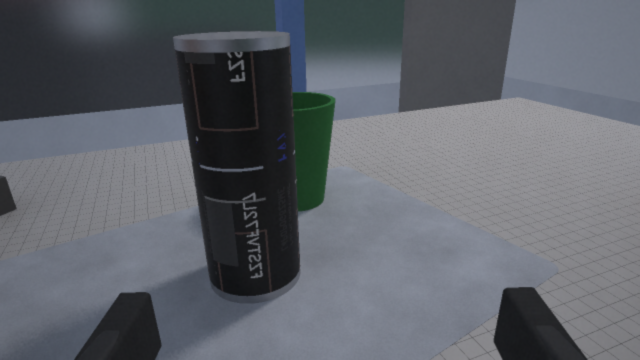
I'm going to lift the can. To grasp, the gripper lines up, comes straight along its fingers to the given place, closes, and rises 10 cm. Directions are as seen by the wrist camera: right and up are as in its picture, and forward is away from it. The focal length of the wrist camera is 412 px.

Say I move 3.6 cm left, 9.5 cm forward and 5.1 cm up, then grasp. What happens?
It's held firmly, and lifts cleanly.
